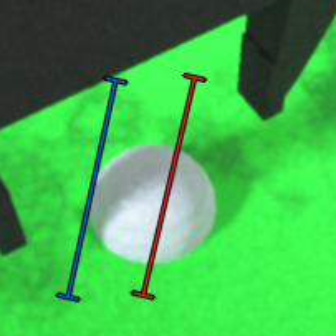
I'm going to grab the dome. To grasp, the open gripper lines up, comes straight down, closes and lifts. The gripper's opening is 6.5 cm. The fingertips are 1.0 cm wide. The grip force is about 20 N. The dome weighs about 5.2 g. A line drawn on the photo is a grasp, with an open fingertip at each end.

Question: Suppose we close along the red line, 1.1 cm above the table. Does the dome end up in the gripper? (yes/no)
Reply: no
